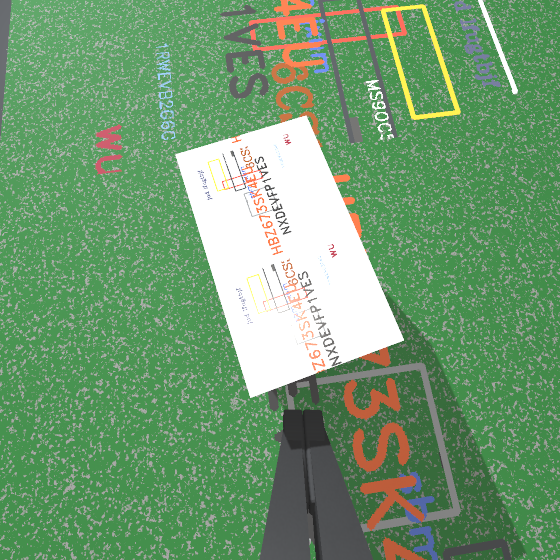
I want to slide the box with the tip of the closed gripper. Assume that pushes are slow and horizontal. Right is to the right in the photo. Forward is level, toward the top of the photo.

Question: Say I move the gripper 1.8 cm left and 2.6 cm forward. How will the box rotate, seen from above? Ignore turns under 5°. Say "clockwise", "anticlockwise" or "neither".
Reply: clockwise

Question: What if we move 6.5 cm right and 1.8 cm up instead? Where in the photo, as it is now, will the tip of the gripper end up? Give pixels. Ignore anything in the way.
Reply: [473, 429]
